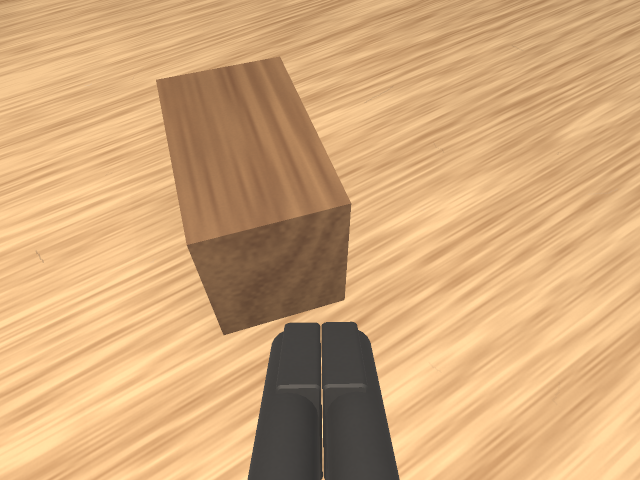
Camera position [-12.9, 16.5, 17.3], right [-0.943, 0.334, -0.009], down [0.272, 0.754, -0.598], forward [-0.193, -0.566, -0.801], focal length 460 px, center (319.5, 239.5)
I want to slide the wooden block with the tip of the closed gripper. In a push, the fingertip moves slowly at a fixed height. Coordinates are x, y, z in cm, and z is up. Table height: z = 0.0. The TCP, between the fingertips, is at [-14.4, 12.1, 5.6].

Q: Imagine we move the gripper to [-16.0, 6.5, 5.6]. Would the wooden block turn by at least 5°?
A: Yes.

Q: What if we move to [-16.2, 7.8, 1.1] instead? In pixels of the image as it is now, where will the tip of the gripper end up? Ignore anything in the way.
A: [327, 296]

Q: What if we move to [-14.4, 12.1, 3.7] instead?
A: [321, 389]

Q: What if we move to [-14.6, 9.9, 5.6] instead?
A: [302, 293]
